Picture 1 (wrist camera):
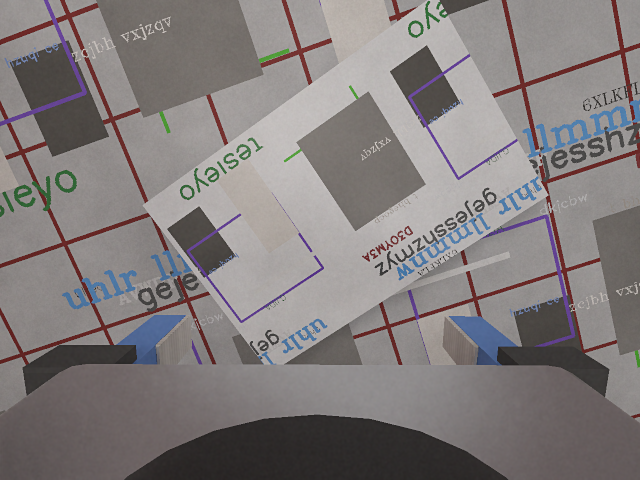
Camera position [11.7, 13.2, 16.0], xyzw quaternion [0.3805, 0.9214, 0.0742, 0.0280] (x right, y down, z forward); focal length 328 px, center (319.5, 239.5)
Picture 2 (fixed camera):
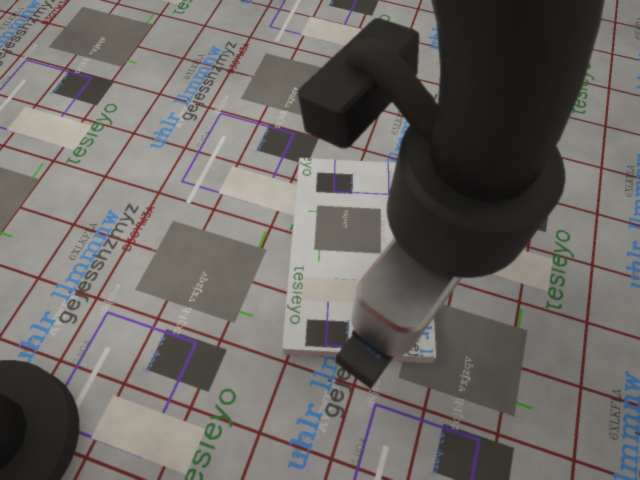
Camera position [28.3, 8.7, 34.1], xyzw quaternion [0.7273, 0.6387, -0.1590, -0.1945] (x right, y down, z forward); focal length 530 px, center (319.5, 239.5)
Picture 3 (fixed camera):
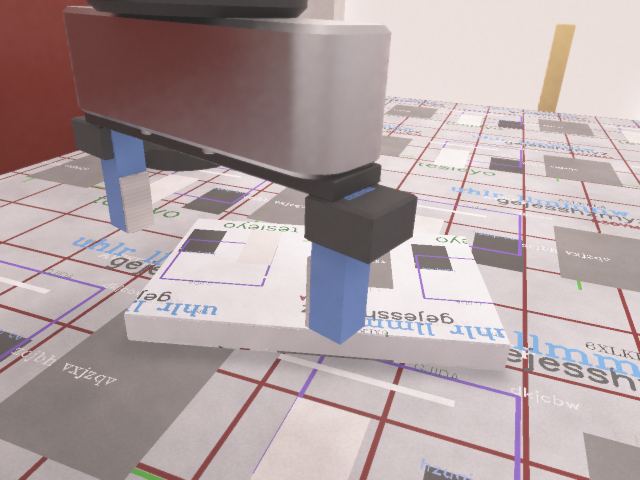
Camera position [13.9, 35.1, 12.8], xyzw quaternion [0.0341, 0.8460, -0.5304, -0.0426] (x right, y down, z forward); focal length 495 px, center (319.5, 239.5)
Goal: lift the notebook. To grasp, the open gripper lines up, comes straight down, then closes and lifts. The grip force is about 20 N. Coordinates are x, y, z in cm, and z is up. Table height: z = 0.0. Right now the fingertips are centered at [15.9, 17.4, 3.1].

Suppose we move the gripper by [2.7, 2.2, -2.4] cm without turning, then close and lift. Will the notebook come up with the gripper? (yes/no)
no
